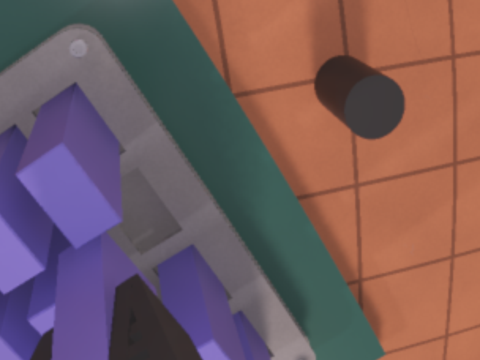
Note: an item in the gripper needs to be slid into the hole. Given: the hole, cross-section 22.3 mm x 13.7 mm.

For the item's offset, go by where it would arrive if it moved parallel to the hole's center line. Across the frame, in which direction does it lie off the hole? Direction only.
left

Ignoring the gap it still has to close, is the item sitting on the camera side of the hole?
Yes

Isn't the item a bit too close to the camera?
Yes

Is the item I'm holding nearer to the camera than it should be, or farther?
It's nearer than it should be.

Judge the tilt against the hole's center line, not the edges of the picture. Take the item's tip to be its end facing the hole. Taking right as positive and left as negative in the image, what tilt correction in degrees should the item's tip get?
2.1°

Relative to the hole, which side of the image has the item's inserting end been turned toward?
Left

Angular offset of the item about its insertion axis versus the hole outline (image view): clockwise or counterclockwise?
counterclockwise
